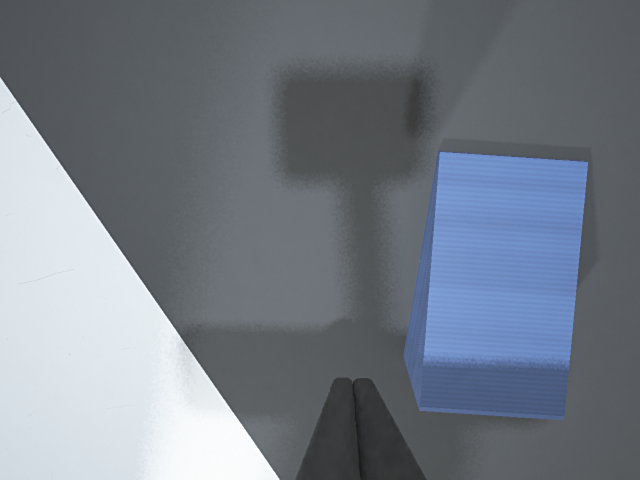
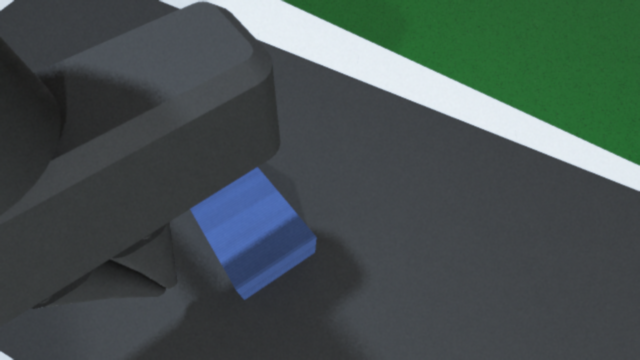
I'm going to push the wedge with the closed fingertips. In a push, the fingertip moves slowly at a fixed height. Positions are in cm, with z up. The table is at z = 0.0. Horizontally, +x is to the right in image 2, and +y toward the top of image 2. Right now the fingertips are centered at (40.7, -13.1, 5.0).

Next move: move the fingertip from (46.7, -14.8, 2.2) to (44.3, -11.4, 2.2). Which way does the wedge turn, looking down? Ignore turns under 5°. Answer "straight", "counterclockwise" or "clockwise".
clockwise
